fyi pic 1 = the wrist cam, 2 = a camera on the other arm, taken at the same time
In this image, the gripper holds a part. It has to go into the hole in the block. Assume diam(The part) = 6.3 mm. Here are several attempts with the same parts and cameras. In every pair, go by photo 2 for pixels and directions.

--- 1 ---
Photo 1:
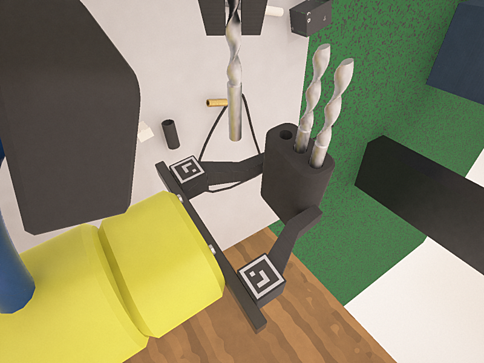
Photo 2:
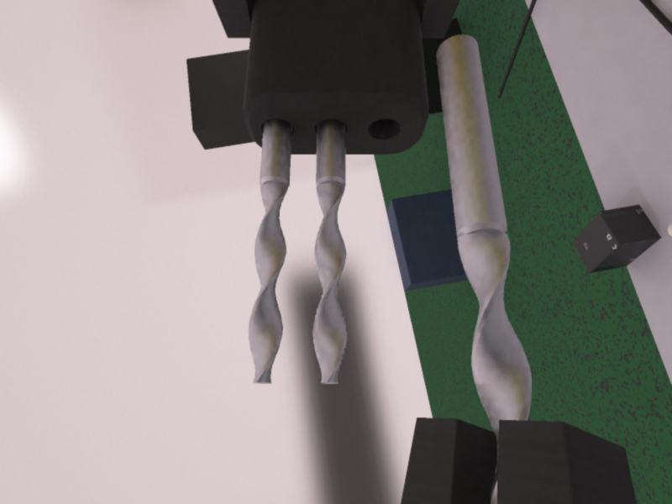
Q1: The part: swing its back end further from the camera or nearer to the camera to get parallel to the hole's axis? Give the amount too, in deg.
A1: 0°
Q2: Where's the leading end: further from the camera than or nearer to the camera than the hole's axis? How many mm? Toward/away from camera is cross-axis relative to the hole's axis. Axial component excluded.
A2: nearer, 23.9 mm
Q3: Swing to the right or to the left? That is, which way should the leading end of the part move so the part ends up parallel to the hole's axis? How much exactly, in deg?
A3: 0°

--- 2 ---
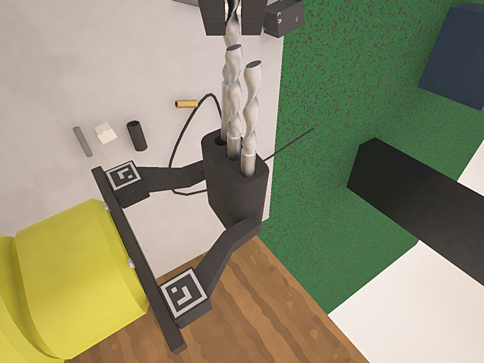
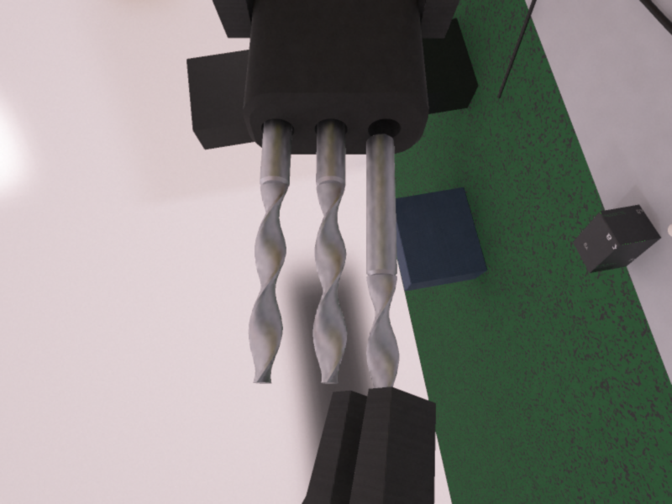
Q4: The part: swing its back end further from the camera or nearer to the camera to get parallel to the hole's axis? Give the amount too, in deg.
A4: nearer, 2°
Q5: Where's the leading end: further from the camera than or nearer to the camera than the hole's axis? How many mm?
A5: further, 2.9 mm
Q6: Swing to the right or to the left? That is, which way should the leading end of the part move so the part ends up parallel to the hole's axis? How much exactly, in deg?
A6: left, 2°

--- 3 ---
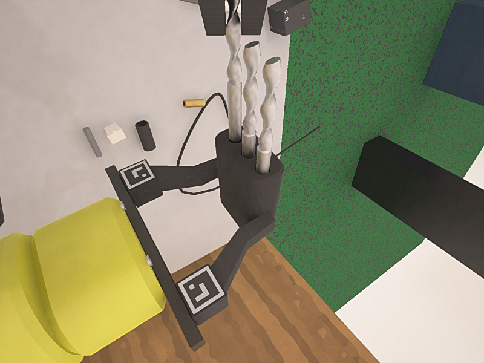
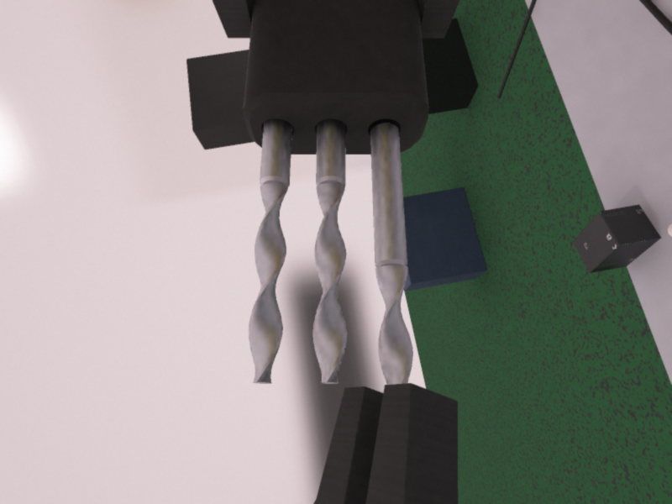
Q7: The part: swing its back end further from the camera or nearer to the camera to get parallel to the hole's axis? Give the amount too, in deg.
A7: 0°
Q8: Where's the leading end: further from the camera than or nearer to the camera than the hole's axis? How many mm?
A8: 0.0 mm
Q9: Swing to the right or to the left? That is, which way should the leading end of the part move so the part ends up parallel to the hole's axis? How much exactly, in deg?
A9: 0°

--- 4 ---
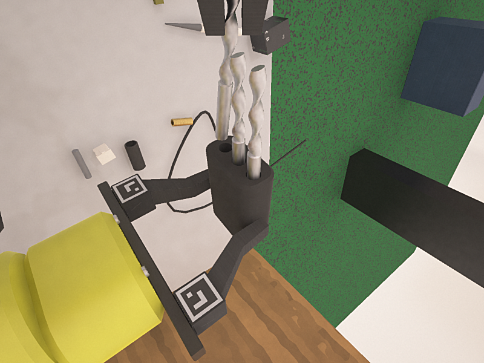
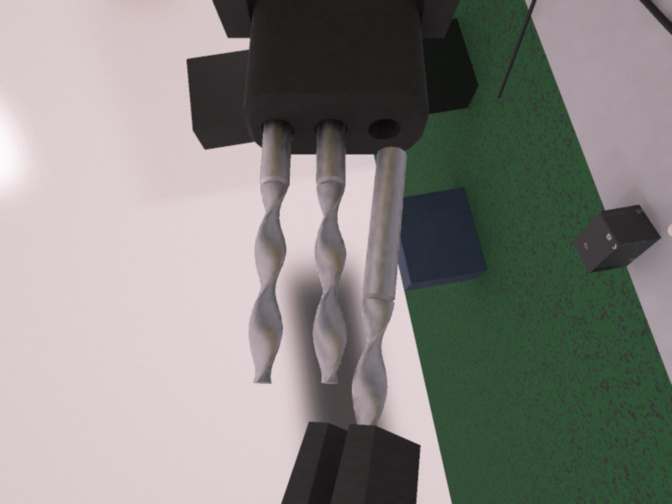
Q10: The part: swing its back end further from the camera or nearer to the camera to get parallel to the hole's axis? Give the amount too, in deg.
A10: nearer, 2°
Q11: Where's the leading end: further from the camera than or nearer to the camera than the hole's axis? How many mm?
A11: nearer, 1.0 mm
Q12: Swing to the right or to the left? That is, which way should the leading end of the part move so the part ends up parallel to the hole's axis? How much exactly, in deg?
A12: left, 8°
